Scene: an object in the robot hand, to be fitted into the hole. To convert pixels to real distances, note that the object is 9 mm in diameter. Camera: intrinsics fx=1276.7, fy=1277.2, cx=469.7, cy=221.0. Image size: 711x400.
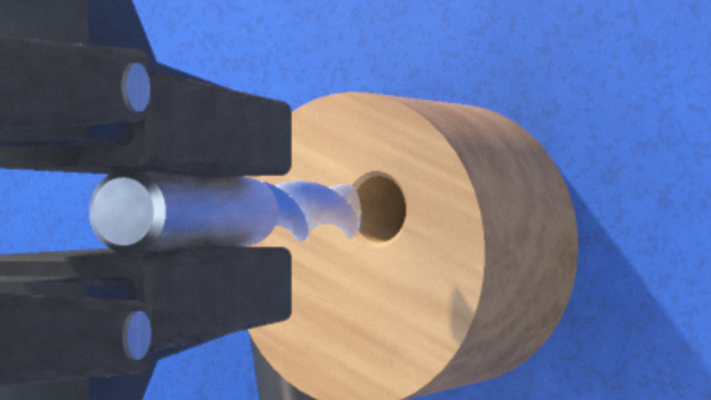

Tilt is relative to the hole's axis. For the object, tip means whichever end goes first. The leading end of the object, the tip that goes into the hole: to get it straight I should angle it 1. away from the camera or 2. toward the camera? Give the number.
2
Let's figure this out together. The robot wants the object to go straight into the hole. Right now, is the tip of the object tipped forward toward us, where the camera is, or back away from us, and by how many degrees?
Back away from us, 18 degrees.
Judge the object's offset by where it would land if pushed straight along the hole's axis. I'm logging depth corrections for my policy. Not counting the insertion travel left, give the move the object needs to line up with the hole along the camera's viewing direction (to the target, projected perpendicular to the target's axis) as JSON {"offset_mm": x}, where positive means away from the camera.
{"offset_mm": 3}
